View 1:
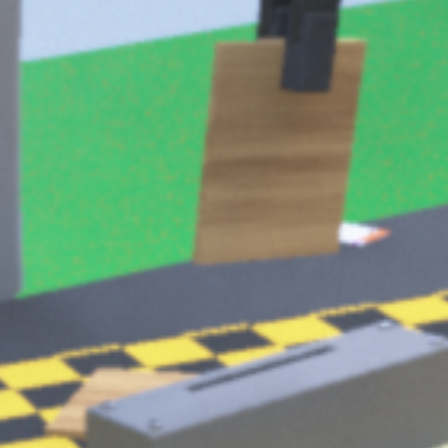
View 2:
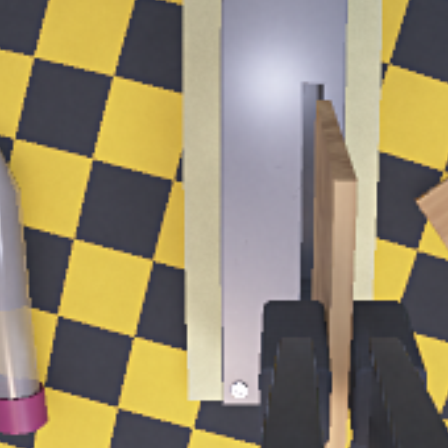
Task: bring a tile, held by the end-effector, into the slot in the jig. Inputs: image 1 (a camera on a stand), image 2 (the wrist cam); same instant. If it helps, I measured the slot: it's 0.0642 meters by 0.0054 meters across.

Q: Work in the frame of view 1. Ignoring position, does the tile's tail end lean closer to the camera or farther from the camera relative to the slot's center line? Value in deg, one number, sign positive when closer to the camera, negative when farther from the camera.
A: -5
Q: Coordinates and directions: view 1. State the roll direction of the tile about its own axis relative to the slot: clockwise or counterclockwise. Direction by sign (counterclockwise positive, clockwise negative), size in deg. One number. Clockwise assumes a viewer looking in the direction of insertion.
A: 1
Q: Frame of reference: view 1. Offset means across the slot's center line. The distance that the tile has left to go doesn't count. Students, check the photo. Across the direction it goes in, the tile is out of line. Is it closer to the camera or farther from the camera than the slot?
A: Farther
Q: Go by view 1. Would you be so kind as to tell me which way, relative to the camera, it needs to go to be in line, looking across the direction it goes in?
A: Toward the camera
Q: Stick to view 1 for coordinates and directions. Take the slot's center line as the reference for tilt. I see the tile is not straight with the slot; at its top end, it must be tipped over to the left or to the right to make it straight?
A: It must be tipped to the left.
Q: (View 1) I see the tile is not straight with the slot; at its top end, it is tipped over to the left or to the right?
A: It is tipped to the right.
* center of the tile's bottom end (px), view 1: (266, 257)
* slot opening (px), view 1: (261, 367)
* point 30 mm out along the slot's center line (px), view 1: (262, 282)
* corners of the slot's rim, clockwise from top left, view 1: (182, 387), (326, 345), (337, 348), (193, 391)
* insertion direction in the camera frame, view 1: [0.08, 0.91, 0.41]
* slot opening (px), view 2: (311, 194)
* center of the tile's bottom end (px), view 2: (320, 227)
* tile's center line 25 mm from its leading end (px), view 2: (325, 265)
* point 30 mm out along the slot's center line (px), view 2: (316, 212)
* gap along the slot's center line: 0.0380 m
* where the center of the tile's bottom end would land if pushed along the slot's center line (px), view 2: (313, 203)
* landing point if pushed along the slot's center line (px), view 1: (265, 365)
